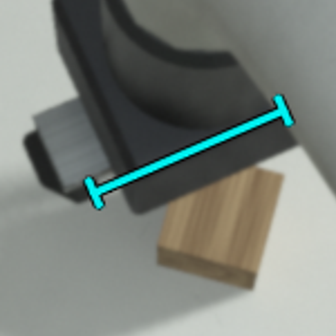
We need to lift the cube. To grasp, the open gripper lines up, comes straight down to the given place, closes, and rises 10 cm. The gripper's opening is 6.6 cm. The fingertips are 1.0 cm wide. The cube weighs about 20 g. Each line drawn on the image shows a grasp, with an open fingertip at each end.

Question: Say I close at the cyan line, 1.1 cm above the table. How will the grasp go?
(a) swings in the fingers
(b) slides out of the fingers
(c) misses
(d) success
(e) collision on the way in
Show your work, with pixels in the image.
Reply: Open fingertips: (93, 193) and (283, 110)
Way in: clear.
The fingers overlap it by 2.1 cm from their tips.
They meet a corner or a slope.
That's too steep for friction to hold.
Answer: b
